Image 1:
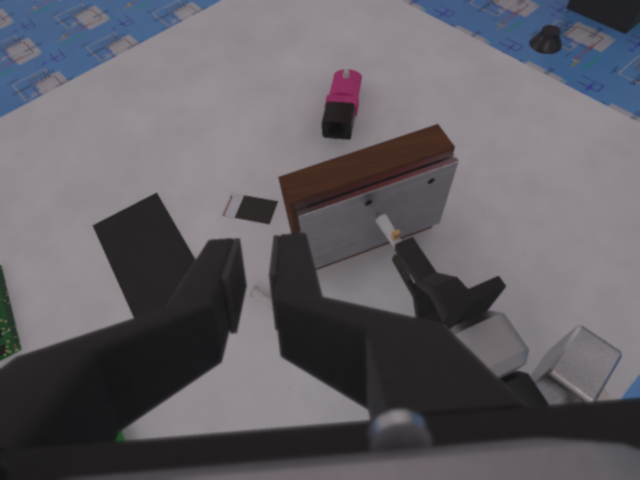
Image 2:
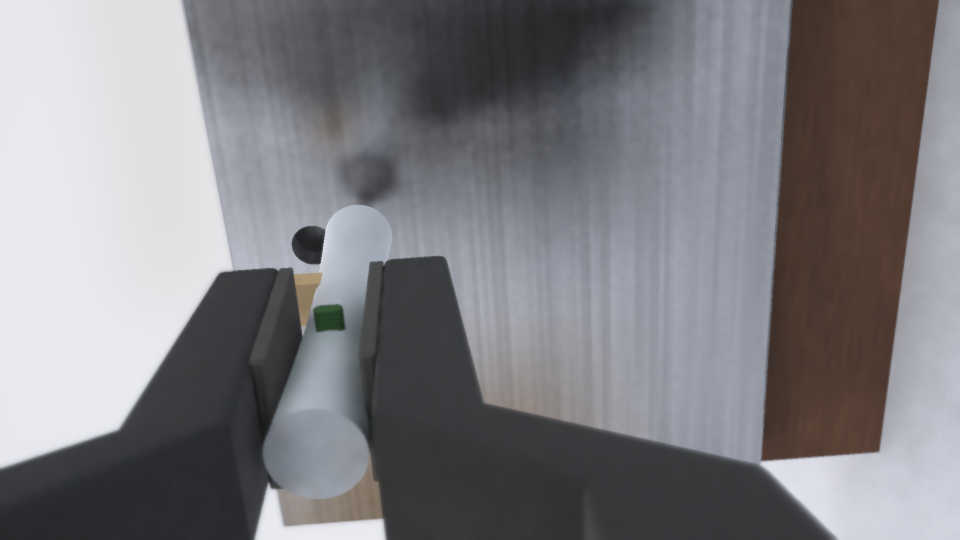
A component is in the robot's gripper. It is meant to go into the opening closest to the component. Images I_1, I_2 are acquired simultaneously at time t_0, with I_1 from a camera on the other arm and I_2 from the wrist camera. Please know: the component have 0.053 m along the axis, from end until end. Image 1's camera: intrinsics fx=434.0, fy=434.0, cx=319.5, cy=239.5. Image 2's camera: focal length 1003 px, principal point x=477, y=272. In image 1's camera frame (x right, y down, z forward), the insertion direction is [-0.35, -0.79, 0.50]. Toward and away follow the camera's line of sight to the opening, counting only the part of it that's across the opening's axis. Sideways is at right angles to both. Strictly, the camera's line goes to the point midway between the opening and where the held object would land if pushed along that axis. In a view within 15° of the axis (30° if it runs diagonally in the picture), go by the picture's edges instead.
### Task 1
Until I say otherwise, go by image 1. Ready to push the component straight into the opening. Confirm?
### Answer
Not yet. Swing the component's tail end 3° left, pivoting on its tip. Move the component 0.2 cm left and 0.8 cm towards the camera. Then guide it straight in.
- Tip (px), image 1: x=376, y=211
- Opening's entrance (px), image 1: x=368, y=203
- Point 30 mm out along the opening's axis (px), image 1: x=389, y=241
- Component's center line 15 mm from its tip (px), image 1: x=388, y=229
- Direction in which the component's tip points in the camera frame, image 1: [-0.41, -0.77, 0.49]
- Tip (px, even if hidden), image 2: x=362, y=219
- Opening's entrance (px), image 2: x=313, y=245
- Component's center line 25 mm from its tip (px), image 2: x=345, y=302
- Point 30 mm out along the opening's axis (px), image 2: x=280, y=367
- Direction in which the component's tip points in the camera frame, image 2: [-0.04, -0.38, 0.92]
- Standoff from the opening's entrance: 0.4 cm
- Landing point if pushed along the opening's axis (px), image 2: x=364, y=208
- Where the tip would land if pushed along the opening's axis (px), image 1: x=374, y=207
